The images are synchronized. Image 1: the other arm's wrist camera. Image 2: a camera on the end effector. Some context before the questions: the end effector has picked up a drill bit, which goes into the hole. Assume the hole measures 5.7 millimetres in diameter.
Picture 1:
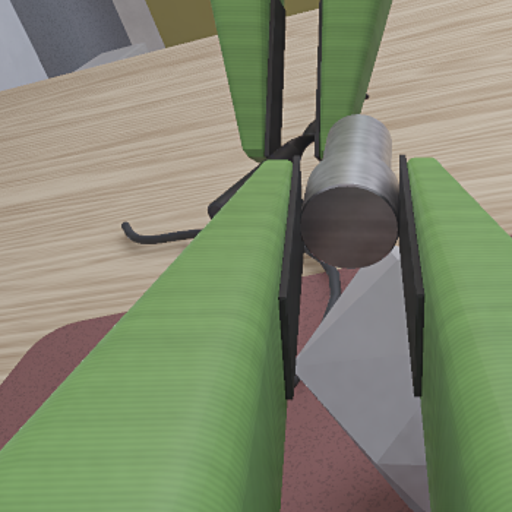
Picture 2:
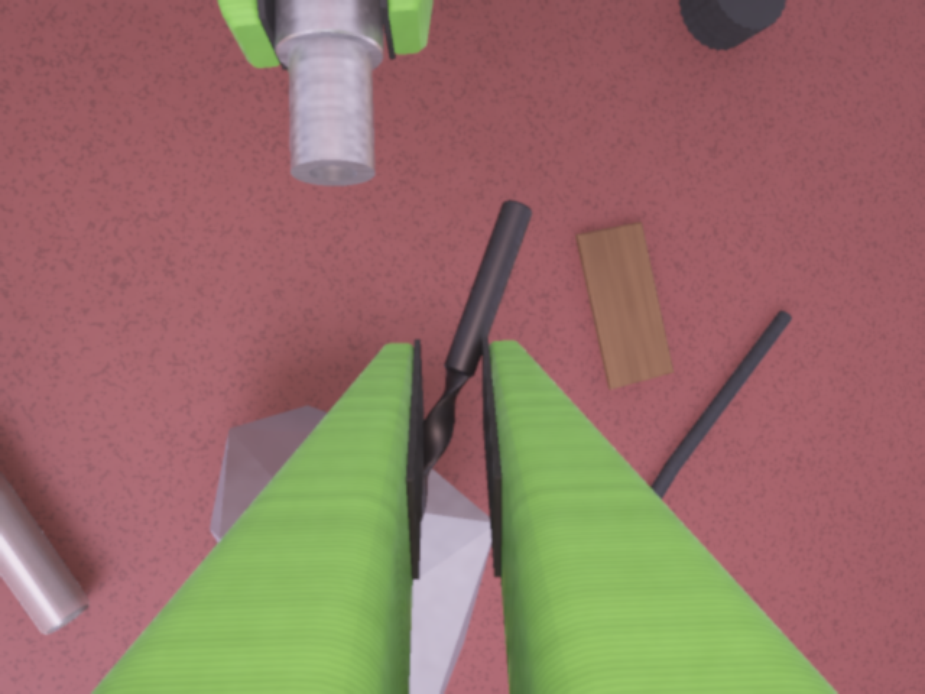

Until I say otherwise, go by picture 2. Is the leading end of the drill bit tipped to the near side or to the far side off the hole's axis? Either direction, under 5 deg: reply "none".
none

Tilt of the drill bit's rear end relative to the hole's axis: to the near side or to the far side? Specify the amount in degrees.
1.7 deg to the far side

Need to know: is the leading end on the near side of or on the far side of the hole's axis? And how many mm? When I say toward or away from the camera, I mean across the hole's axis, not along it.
13.4 mm to the far side

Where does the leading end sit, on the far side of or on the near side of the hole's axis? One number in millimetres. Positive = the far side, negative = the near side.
13.4

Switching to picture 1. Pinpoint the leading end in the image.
(217, 215)

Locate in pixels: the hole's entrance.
(359, 144)

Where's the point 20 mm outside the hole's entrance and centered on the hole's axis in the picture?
(365, 92)

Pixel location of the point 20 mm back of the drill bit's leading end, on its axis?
(278, 164)

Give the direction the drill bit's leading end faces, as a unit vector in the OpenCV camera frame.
[-0.42, 0.43, -0.80]

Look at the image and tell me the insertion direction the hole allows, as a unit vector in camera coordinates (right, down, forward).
[-0.05, 0.48, -0.87]

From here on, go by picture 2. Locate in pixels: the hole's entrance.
(333, 173)

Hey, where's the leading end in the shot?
(518, 205)

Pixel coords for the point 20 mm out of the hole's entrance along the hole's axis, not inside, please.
(337, 336)

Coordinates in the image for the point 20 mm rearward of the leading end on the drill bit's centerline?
(469, 340)

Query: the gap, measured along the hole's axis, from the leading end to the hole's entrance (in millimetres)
0.8

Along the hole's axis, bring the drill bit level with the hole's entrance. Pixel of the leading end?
(518, 199)

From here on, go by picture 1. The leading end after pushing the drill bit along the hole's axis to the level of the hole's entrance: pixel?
(216, 217)
